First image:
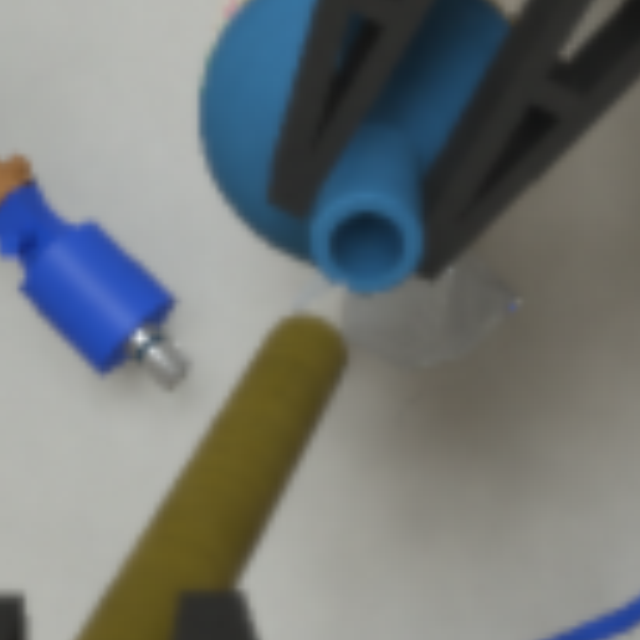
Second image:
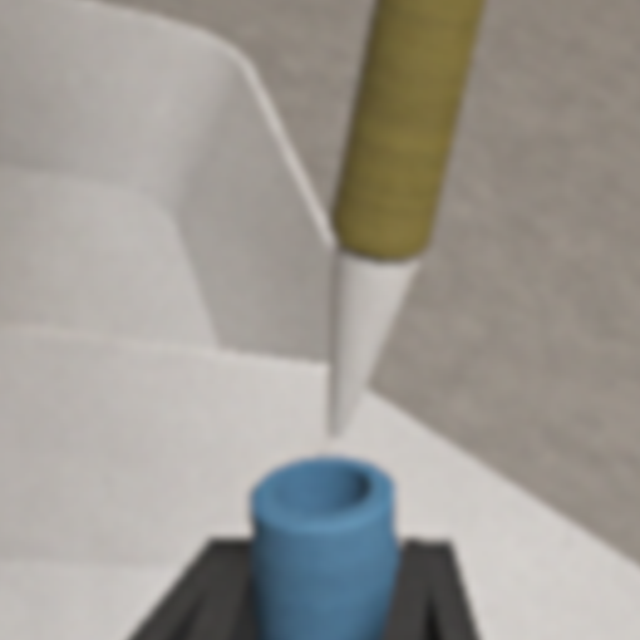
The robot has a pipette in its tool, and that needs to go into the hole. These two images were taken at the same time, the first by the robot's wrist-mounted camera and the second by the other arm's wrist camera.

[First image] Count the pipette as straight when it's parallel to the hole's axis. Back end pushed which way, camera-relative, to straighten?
Away from the camera.

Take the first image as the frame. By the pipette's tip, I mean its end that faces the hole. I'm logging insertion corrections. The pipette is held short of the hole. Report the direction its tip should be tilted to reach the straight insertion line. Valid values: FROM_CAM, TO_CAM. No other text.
TO_CAM

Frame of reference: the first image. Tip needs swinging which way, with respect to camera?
Toward the camera.

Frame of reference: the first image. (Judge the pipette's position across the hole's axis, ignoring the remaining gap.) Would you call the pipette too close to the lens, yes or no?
No

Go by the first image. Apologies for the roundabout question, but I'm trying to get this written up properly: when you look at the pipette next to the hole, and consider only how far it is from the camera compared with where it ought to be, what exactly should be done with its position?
Move it closer to the camera

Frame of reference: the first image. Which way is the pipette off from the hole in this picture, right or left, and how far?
Left, 2 mm

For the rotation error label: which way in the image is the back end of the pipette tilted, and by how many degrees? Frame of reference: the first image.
Left, 10°

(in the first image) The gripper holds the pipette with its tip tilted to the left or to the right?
The tip is tilted to the right.
